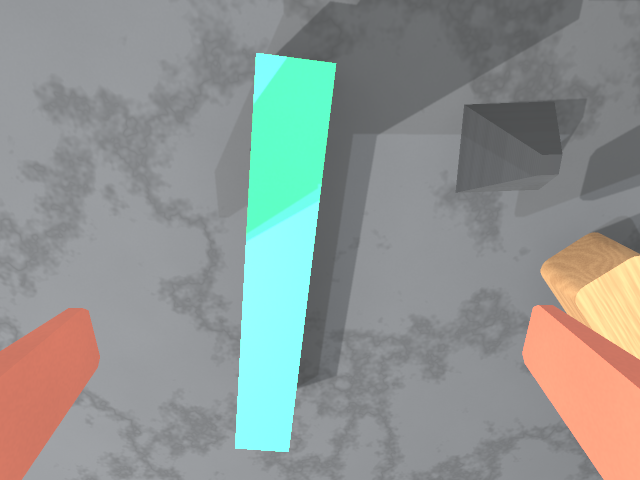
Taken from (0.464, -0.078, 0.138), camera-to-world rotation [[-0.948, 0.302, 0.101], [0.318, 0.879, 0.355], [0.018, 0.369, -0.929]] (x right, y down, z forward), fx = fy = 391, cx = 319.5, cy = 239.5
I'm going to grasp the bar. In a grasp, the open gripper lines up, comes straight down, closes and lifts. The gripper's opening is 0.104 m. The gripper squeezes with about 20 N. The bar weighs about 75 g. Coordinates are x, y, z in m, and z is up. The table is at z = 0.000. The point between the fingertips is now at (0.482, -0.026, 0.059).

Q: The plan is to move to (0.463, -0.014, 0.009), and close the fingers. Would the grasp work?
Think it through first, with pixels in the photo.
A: Open fingertips: (229, 265) and (513, 264)
Their height above the table: 0.009 m
Way in: clear.
The fingers overlap it by 0.023 m from their tips.
Width at the pads: 0.019 m
Once gripped, the pads press on it head-on.
Weight: about 75 g
Center of mass: (279, 270), 0.001 m horizontally from the middle of where it's gripped
The pads can hold that.
Answer: Yes

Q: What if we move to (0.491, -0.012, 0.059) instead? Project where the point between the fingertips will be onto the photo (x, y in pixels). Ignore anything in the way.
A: (295, 385)

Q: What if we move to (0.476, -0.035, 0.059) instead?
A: (324, 294)

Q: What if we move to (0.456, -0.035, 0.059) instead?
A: (407, 270)

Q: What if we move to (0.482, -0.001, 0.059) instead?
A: (344, 408)

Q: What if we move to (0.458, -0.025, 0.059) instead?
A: (409, 308)
